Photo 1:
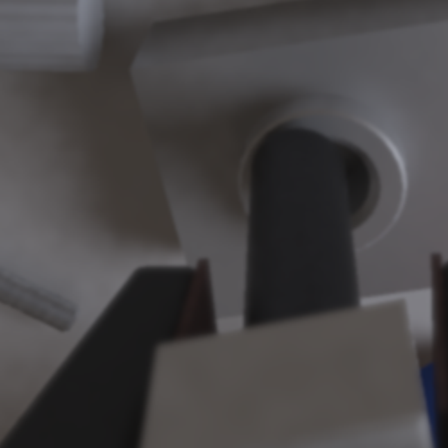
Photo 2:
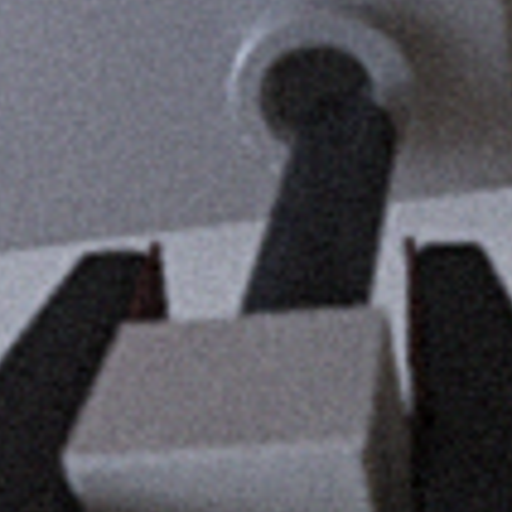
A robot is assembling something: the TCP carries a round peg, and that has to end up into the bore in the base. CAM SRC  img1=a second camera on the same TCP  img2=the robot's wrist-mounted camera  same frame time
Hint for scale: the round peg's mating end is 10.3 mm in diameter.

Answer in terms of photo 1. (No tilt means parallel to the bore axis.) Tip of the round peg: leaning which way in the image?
Left

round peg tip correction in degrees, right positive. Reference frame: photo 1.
4.5

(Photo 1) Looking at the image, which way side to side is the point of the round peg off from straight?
Left

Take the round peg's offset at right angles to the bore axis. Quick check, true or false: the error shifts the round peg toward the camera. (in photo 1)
True

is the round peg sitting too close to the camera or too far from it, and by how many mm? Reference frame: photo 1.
too close to the camera, 2.9 mm

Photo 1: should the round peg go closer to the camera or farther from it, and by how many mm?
farther from the camera, 2.9 mm

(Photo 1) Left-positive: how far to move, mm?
-2.9 mm

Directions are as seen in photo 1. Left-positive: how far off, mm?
2.9 mm
